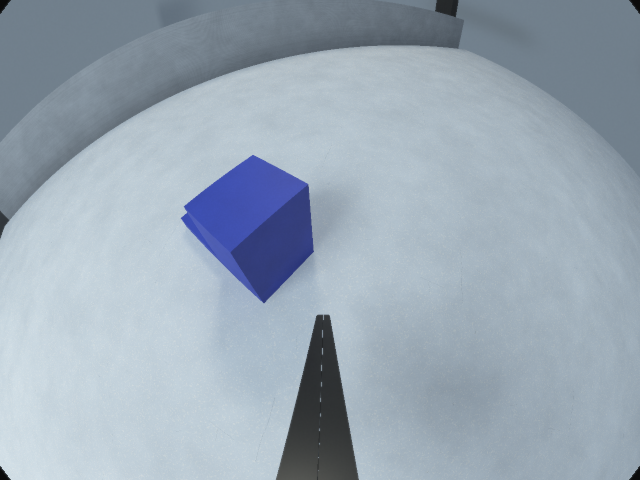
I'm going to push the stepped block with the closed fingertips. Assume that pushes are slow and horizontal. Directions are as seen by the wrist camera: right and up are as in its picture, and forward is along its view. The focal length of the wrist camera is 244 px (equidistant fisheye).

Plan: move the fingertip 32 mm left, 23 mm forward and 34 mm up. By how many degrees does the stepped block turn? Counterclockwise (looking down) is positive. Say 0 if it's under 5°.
0
